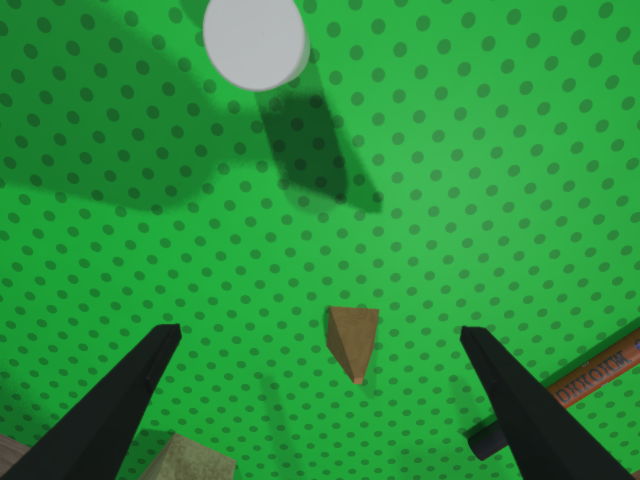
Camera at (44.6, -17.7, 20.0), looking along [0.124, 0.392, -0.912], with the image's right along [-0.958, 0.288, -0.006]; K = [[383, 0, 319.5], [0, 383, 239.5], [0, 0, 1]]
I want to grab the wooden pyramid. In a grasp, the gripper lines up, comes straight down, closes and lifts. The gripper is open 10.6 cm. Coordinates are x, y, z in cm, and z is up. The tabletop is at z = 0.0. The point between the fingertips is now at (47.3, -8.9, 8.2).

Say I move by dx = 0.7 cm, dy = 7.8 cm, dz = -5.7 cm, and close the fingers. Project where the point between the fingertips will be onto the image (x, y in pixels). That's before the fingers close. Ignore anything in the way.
(347, 376)

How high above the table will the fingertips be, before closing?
2.4 cm

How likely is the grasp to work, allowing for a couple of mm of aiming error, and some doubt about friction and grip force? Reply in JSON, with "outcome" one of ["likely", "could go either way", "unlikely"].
{"outcome": "unlikely"}

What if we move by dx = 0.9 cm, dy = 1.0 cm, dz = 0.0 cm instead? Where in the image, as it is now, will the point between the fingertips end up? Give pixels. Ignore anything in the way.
(306, 357)

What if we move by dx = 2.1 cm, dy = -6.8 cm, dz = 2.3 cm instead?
(169, 201)
